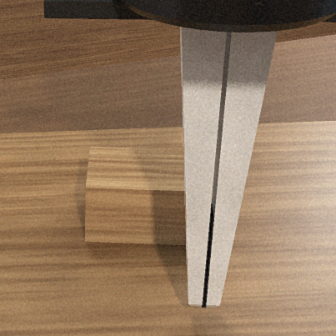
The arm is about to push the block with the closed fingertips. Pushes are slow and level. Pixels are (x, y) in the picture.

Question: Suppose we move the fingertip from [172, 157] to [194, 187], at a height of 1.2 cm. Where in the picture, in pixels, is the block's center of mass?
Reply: [146, 194]

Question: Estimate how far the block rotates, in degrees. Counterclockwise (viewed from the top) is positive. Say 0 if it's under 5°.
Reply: -24
